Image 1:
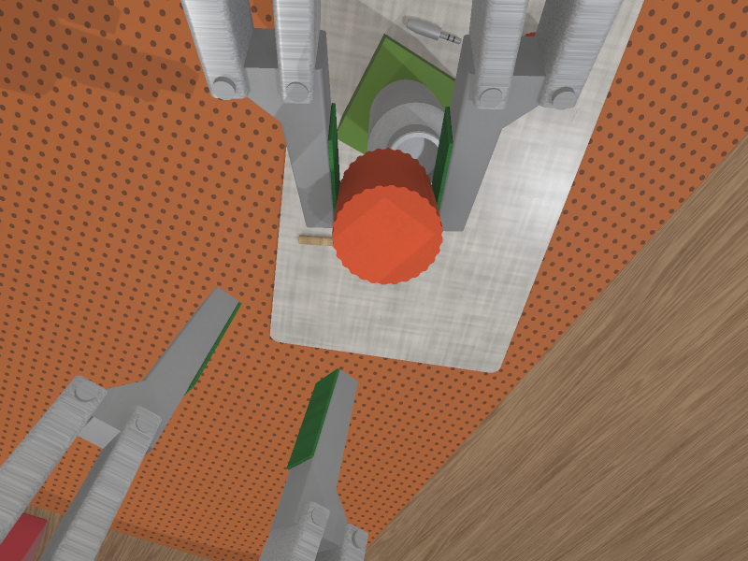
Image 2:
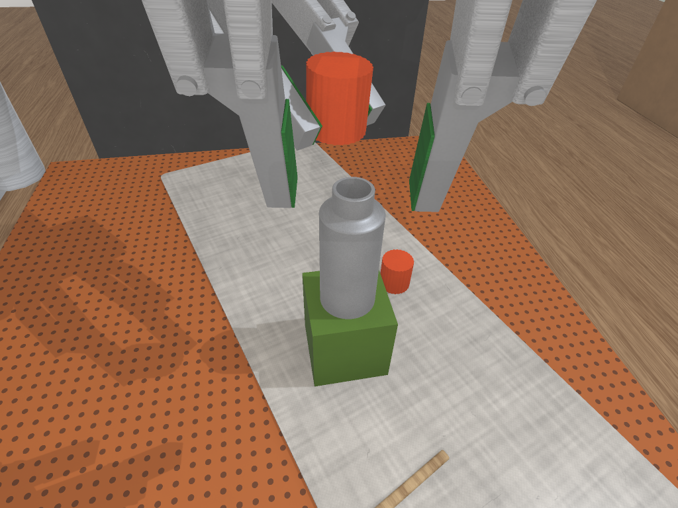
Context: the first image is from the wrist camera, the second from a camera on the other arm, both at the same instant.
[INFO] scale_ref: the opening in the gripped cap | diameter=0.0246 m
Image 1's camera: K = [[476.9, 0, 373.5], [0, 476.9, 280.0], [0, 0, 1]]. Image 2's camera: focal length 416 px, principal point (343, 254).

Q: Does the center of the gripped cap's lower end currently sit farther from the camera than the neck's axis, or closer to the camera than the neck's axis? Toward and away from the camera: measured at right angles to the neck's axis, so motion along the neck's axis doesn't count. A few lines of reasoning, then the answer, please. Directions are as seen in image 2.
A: Image 2: leading end at (336, 129), neck at (353, 188)
Image 1: leading end at (385, 193), neck at (417, 163)
Let g be the gap along the axis, d the offset away from image 2's camera, and s the offset to the right in image 2
s ≈ -10.1 mm
In image 2 it looks 27.0 mm out along the axis: 0.82 g + 0.57 d + 0.02 s = 27.0
In image 1 it looks -11.6 mm across the axis (right is positive): 0.86 d + 0.52 s = -11.6
Solving: g = 38.3 mm, d = -7.4 mm
Answer: Closer

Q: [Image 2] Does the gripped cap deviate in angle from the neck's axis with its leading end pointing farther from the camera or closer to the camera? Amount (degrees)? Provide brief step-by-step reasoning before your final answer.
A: Leading end at (336, 129)
20 mm back along its center line: (338, 87)
If it were straight, that would be at (336, 86)
The difference has a component of 0.7 px closer to the camera
At about 0.92 px/mm, that's 0.7 / 0.92 = 0.8 mm
Its back end leans asin(0.8 / 20) = 2° that way, so its leading end points farther from the camera
Answer: Farther, 2 deg

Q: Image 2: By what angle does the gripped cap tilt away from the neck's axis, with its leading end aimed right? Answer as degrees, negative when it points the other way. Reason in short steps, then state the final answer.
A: Leading end at (336, 129)
20 mm back along its center line: (338, 87)
If it were straight, that would be at (336, 86)
The difference has a component of 1.7 px right
At about 2.29 px/mm, that's 1.7 / 2.29 = 0.7 mm
Its back end leans asin(0.7 / 20) = 2° that way, so its leading end points left
Answer: -2
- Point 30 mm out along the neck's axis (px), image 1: (423, 188)
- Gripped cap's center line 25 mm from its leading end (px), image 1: (387, 229)
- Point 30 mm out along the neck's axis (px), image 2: (356, 138)
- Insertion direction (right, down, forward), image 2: [-0.03, 0.72, 0.69]
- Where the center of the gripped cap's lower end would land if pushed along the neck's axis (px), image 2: (334, 195)
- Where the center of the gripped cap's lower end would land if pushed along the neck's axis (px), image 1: (383, 160)

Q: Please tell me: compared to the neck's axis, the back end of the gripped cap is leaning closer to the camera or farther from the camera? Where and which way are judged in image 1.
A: Farther

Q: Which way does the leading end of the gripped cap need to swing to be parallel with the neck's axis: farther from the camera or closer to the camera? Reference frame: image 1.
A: Farther

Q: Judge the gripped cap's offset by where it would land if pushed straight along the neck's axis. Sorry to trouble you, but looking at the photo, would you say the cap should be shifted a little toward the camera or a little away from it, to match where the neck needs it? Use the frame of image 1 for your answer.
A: away

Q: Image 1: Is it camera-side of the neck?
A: Yes.
